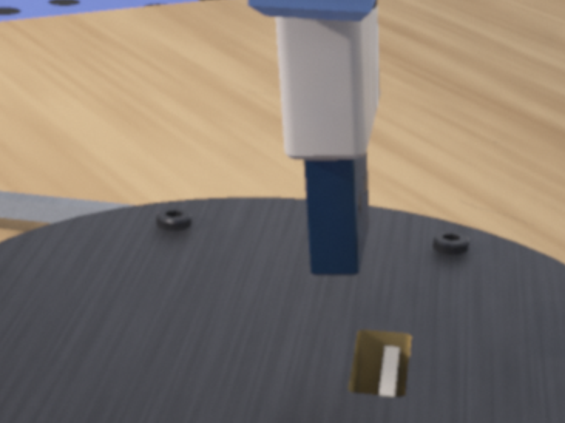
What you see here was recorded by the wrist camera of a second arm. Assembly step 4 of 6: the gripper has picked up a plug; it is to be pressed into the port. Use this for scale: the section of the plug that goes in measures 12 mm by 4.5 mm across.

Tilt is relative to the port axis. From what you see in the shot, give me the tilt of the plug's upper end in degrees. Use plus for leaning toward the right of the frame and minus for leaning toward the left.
-6°

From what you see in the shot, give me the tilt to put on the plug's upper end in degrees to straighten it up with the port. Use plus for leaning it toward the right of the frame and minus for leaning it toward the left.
6°

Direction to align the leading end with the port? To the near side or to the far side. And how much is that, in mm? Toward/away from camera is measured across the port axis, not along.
Near side, 3.6 mm

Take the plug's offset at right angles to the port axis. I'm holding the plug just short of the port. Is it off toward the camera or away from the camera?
It's off away from the camera.

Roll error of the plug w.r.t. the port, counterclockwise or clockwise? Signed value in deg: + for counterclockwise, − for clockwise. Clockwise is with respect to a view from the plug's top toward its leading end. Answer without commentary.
-1

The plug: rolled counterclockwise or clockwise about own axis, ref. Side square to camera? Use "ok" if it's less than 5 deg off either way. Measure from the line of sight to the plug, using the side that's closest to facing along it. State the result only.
Clockwise
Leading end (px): (341, 249)
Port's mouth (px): (380, 361)
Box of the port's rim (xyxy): [347, 328, 411, 398]
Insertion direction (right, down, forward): [-0.04, 0.90, 0.43]
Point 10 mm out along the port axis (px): (388, 266)
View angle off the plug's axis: 66 deg
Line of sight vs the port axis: 62 deg
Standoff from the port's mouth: 9.7 mm
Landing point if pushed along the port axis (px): (335, 340)
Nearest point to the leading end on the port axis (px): (388, 268)
